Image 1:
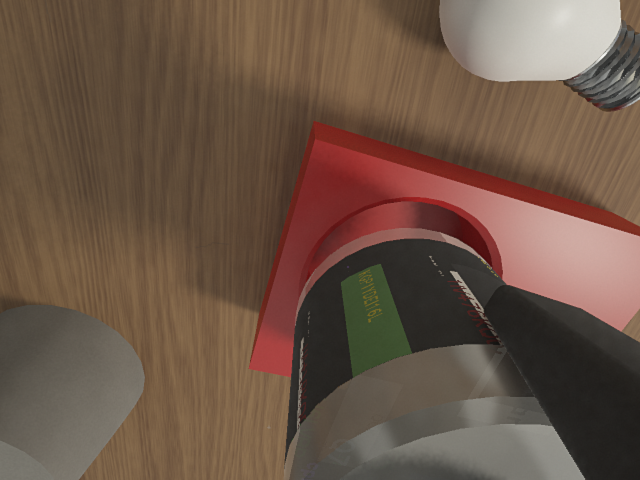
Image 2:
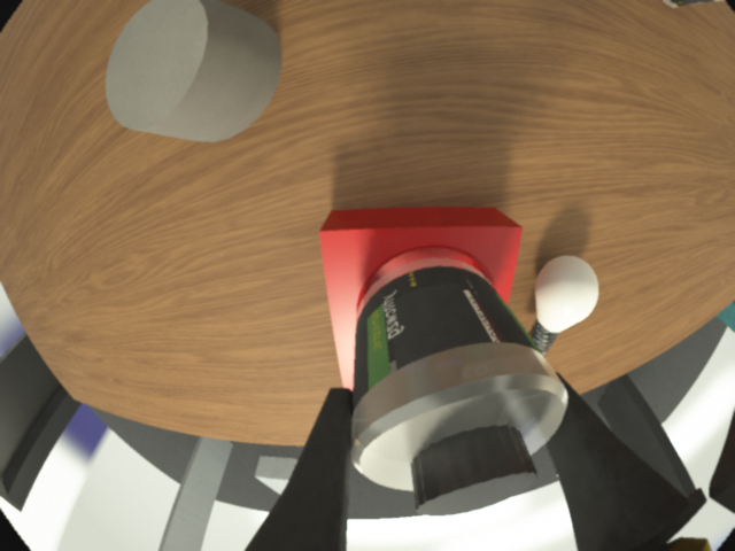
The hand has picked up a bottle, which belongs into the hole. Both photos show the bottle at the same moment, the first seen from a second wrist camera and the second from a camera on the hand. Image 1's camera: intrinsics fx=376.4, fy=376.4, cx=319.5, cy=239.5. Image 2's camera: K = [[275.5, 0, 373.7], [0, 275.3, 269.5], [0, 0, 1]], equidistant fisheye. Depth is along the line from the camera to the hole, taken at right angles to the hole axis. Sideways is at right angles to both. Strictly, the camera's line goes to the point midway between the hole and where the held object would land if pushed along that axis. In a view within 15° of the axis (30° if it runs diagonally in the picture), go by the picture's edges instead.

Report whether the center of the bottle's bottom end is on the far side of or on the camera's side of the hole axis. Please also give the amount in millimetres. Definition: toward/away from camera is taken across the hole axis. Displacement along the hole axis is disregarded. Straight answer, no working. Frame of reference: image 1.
0.0 mm

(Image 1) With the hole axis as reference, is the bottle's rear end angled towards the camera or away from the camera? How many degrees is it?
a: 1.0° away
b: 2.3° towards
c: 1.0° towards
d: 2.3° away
b

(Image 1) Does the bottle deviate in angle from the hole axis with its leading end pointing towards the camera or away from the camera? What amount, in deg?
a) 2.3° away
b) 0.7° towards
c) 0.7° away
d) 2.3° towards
a

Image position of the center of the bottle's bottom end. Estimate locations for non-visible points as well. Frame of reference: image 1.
(396, 317)

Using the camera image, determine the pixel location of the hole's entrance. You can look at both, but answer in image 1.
(400, 293)

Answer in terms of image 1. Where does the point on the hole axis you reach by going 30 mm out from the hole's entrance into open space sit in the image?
(429, 369)

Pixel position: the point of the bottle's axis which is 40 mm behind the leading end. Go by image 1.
(441, 453)

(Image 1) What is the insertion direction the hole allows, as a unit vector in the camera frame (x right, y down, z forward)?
[-0.03, -0.44, 0.90]

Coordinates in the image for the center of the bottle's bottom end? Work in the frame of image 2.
(428, 321)

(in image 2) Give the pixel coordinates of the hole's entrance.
(428, 312)

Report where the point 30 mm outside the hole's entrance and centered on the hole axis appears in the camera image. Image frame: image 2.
(442, 364)

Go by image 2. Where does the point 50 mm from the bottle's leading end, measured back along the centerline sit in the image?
(462, 437)

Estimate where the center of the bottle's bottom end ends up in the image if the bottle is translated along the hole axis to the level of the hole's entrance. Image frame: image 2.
(424, 306)

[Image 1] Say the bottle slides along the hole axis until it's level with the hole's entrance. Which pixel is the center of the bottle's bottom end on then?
(389, 296)

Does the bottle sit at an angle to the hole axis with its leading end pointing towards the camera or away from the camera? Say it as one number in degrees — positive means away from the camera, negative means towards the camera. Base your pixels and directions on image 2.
0.8
